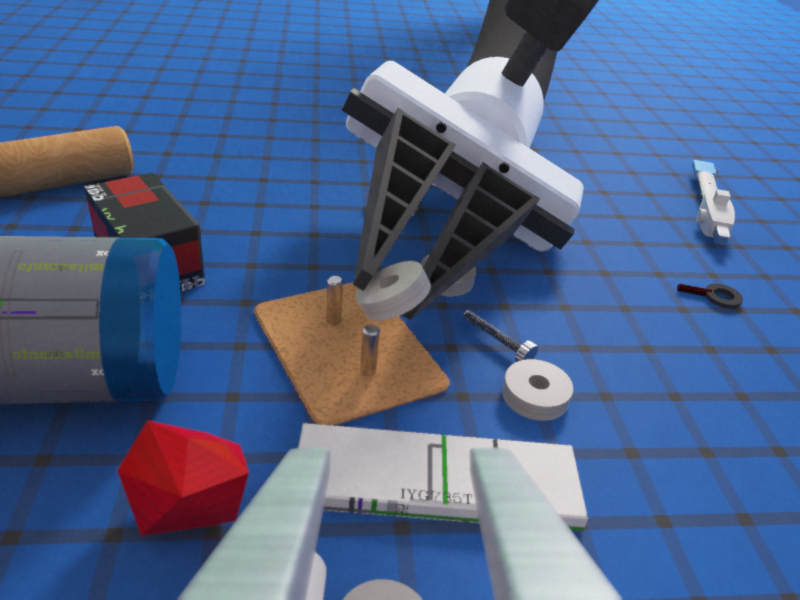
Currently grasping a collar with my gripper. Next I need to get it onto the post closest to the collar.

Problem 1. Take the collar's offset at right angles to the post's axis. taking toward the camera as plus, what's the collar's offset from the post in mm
-0.9 mm
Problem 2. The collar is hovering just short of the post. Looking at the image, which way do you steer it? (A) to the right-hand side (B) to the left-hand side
B
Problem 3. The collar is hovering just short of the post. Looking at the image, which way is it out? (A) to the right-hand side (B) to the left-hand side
A
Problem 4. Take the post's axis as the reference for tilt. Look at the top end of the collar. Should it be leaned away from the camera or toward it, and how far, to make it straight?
Toward the camera, 7.9 degrees
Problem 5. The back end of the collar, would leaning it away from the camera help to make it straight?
No
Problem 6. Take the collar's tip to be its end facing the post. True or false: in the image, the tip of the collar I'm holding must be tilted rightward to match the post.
False
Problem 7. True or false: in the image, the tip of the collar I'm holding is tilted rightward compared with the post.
True
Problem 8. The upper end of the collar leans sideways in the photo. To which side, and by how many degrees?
Left, 29.7°
